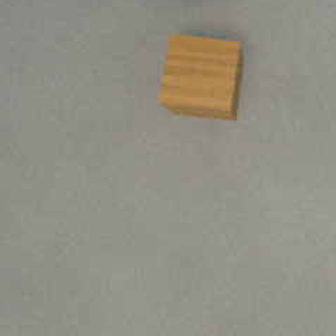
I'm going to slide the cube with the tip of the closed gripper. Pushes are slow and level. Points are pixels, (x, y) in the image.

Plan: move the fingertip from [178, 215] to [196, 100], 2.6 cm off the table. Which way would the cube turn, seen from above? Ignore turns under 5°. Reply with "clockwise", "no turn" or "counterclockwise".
no turn

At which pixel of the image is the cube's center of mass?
[205, 80]

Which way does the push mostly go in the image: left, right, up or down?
up
